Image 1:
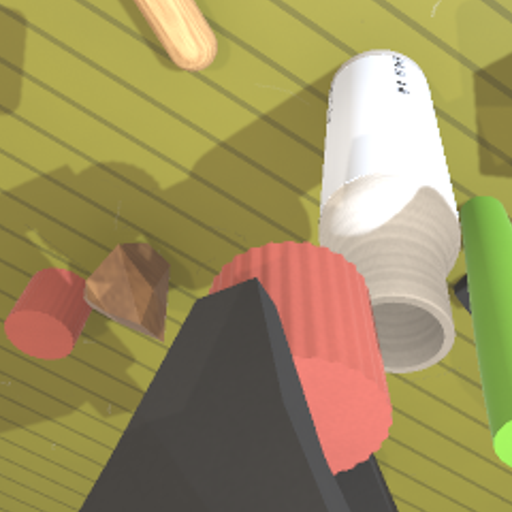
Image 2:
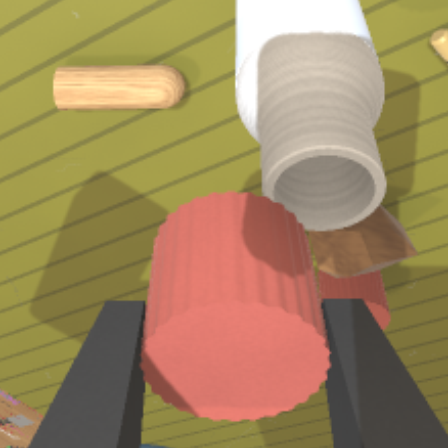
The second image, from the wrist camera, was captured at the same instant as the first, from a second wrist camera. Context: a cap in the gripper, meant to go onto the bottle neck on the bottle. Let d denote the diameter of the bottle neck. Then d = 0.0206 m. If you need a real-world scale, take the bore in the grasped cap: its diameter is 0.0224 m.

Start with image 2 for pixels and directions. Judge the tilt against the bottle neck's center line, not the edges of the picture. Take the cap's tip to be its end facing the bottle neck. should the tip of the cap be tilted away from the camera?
no

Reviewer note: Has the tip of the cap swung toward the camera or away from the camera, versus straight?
The tip has swung 6° away from the camera.

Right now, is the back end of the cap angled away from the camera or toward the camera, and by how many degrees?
Toward the camera, 6 degrees

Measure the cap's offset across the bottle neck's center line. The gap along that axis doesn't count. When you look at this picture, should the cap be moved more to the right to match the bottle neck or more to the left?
right

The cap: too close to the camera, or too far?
Too far

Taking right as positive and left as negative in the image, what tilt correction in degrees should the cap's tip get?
3°

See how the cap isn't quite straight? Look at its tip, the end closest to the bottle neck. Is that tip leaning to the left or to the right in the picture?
Left
